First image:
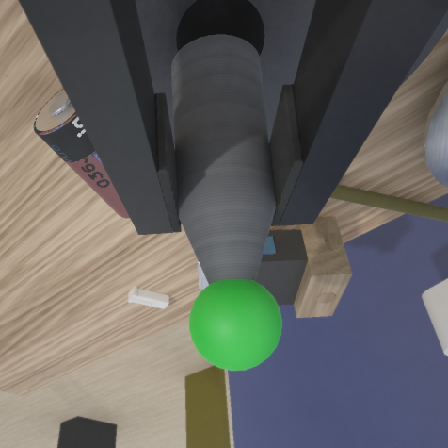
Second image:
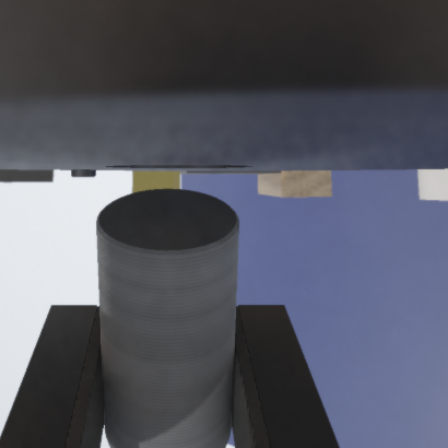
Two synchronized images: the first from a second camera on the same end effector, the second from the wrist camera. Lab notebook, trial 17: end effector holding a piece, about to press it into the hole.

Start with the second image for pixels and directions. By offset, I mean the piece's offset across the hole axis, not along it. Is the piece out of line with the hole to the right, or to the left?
left
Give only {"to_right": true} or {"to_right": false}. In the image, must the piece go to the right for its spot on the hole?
{"to_right": true}
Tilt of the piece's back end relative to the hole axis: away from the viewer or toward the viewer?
away
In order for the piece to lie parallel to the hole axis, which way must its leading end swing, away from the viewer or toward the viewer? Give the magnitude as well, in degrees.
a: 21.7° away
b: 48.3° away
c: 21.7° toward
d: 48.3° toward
a
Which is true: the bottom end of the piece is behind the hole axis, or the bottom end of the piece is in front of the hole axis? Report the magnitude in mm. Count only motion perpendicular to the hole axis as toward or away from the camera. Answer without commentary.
3 mm behind
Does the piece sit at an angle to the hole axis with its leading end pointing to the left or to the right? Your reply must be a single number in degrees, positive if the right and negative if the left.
0.2
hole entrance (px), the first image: [220, 41]
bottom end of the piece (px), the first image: [215, 67]
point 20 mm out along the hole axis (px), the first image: [225, 81]
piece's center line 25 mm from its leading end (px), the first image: [221, 149]
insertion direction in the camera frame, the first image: [-0.04, -0.82, 0.57]
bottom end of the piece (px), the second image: [167, 215]
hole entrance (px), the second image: [179, 166]
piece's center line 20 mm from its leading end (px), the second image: [167, 316]
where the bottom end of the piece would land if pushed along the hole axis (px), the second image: [167, 167]
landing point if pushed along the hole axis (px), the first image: [213, 51]
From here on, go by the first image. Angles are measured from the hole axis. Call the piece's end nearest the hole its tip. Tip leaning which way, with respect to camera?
Toward the camera.
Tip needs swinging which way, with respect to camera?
Away from the camera.
